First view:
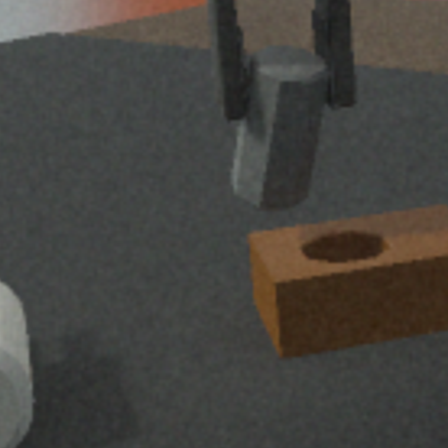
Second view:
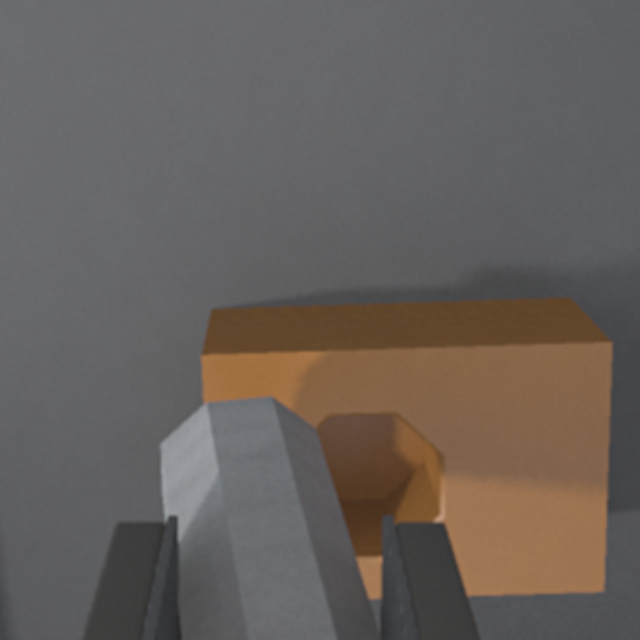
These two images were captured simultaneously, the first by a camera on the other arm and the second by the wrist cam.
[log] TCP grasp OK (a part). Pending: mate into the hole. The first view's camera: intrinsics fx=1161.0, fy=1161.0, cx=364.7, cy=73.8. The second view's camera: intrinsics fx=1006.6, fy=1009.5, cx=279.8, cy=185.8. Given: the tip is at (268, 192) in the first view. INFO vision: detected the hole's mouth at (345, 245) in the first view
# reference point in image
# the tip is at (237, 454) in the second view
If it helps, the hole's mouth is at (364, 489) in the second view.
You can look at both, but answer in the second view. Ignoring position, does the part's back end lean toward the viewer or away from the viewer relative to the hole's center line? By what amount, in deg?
Away, 17°
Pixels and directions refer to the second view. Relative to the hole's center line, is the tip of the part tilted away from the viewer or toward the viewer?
Toward
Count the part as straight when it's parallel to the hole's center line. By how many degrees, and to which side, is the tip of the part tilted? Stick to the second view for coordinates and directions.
9° to the left
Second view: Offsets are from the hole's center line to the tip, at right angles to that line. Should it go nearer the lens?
No
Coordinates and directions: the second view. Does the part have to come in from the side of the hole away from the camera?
No
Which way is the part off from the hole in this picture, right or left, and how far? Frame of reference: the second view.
Left, 15.3 mm
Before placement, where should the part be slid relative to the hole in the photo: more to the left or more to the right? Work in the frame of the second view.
It should be slid more to the right.
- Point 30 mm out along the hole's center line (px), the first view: (336, 124)
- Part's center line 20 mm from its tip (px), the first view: (280, 120)
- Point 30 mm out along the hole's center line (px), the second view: (388, 636)
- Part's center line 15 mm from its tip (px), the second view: (258, 554)
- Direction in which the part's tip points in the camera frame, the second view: [-0.18, -0.45, 0.87]
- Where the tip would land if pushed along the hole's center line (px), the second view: (241, 410)
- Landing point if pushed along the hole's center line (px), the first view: (272, 240)
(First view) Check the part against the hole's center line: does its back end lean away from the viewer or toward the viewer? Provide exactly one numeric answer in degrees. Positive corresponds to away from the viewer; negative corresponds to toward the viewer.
-14
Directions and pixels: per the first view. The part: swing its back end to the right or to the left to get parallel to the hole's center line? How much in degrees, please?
Left, 13°
